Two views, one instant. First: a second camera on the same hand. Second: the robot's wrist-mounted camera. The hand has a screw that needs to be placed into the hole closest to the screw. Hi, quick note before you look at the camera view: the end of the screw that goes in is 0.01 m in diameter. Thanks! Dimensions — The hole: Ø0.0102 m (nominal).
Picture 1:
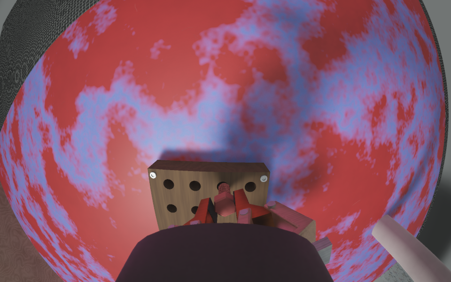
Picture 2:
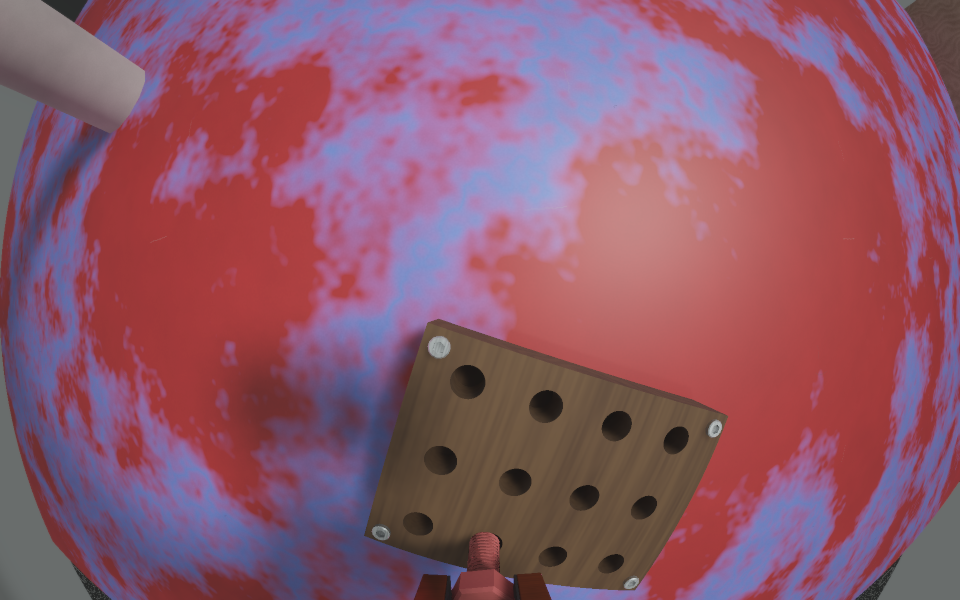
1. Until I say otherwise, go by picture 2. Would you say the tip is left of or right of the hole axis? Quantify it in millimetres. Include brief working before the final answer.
Tip at (484, 541), hole at (487, 543)
Gap along the axis ≈ 0.3 mm
Pushed straight in, it lands at (484, 541)
Its miss has a component of 2.9 px left
Scale that way ≈ 3.0 px/mm
Offset = 2.9 / 3.0 = 1.0 mm
Answer: 1.0 mm left
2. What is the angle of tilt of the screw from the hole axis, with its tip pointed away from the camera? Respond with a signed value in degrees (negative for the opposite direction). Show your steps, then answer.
If it were straight, the screw would be seen about 39° from end-on
It's seen about 39° from end-on
Its tail end leans 39 - 39 = 0°
Answer: 0
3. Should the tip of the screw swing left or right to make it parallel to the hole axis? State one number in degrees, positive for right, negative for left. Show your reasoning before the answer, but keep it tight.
Tip at (484, 541)
20 mm back along its center line: (482, 581)
If it were straight, that would be at (484, 581)
The difference has a component of 1.4 px left
At about 3.51 px/mm, that's 1.4 / 3.51 = 0.4 mm
Its tail end leans asin(0.4 / 20) = 1° that way, so its tip points right
Answer: -1
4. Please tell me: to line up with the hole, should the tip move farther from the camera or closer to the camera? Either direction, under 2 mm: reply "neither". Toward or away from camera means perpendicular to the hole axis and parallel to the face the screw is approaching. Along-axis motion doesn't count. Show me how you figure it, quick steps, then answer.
Picture 2: tip at (484, 541), hole at (487, 543)
Picture 1: tip at (224, 187), hole at (222, 186)
Let g be the gap along the axis, d the offset away from picture 2's camera, and s the offset to the right in picture 2
s ≈ -1.0 mm
In picture 2 it looks -0.7 mm out along the axis: 0.63 g + 0.78 d = -0.7
In picture 1 it looks 0.8 mm out along the axis: 0.47 g - 0.84 d + 0.28 s = 0.8
Solving: g = 0.3 mm, d = -1.1 mm
Answer: neither
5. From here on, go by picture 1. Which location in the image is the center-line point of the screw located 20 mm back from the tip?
(224, 199)
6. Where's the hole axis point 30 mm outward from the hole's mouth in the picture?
(222, 206)
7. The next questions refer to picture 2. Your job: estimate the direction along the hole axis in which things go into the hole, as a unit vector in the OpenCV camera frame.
[0.01, 0.01, 1.00]
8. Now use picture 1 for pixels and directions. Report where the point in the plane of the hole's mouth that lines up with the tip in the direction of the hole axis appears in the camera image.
(224, 187)
